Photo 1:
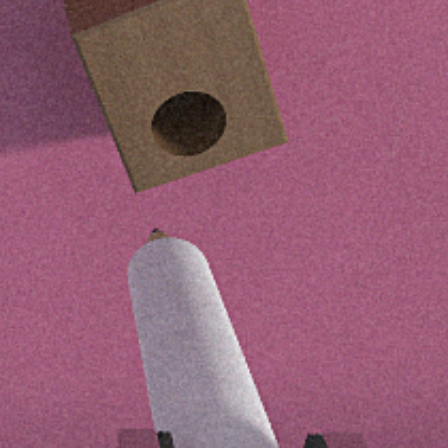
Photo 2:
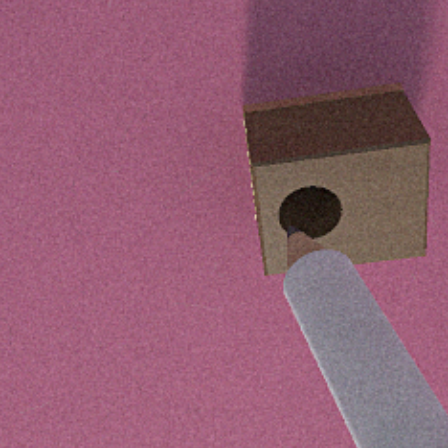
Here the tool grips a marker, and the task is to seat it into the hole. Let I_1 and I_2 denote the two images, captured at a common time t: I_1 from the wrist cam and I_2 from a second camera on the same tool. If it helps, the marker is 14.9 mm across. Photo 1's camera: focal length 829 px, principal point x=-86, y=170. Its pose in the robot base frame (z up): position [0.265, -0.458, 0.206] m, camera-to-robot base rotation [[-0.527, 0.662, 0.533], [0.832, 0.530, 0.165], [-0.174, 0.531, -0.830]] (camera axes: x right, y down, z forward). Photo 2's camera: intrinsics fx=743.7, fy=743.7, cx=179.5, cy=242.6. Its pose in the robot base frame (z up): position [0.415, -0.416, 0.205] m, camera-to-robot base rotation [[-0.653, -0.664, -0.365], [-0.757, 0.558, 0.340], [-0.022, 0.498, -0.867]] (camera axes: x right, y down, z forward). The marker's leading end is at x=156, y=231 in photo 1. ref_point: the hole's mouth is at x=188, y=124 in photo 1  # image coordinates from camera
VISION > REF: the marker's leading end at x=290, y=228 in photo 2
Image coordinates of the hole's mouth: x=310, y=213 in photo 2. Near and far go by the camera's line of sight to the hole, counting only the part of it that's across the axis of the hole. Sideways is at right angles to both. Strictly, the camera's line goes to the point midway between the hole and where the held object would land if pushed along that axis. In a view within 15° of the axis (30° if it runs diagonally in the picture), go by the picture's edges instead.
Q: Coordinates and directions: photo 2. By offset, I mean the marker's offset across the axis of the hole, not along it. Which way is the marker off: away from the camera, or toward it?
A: toward
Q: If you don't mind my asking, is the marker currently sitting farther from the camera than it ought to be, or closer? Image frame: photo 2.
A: closer
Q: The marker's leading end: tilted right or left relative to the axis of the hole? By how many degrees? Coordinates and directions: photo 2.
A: 10 degrees left
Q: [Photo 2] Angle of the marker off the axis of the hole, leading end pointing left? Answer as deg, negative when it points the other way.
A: 10
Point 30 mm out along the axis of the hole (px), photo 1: x=218, y=192
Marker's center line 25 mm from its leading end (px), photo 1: x=171, y=288
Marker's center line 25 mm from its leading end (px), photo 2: x=328, y=297
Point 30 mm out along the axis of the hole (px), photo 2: x=327, y=284
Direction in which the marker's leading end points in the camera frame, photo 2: [-0.18, -0.55, 0.81]
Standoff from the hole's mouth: 26.2 mm
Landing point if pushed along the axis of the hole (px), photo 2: x=278, y=170
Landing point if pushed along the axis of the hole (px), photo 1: x=138, y=169
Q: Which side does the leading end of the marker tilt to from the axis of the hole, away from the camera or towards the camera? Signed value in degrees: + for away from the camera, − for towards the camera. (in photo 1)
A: 11
